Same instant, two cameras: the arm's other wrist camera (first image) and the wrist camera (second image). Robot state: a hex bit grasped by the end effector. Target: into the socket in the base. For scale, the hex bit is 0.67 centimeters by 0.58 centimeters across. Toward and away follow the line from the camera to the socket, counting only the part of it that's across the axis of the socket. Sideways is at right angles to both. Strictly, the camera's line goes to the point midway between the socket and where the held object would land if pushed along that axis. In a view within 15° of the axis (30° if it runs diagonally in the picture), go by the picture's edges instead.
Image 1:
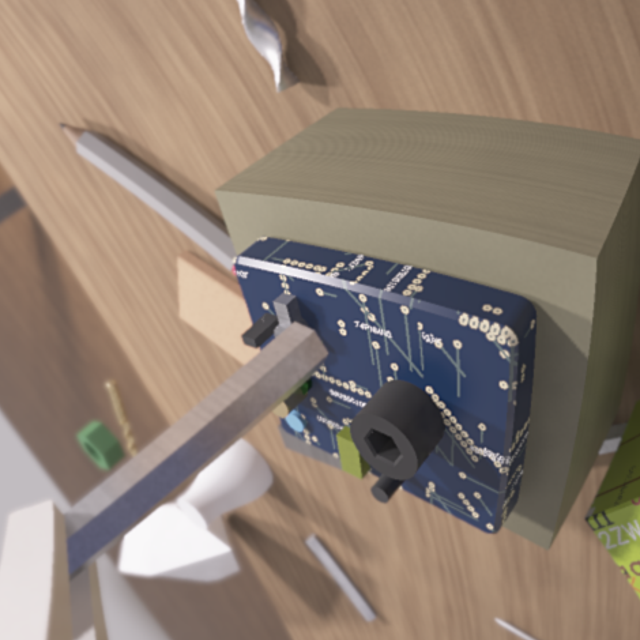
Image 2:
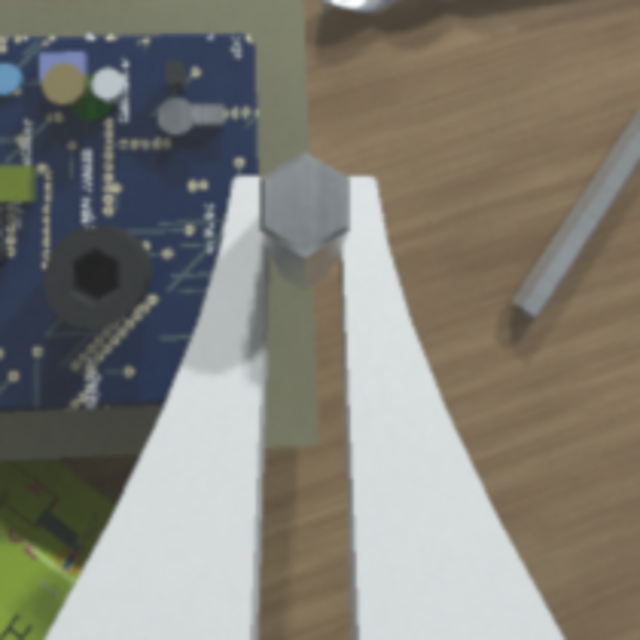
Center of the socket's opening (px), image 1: (382, 447)
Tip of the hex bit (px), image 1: (310, 342)
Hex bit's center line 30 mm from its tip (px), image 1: (129, 497)
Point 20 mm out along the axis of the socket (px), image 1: (307, 533)
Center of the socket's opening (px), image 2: (94, 276)
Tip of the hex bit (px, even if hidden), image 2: (304, 264)
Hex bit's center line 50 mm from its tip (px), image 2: (304, 215)
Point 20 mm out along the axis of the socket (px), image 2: (60, 285)
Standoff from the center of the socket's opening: 11 mm
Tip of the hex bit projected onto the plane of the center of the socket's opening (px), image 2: (300, 261)
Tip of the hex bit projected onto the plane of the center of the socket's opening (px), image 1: (356, 297)

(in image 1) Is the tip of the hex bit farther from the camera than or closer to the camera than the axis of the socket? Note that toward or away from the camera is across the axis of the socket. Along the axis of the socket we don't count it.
Closer

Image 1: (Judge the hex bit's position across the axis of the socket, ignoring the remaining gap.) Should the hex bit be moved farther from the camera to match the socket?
Yes

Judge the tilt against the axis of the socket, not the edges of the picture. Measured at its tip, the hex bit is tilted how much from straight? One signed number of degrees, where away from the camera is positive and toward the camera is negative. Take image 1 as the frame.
-5.9°

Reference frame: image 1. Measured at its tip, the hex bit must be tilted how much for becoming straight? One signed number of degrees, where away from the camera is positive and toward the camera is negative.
+5.9°

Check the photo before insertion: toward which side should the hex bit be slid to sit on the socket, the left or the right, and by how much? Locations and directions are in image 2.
The left, 28 mm

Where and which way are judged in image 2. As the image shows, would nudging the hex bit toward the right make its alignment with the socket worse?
Yes
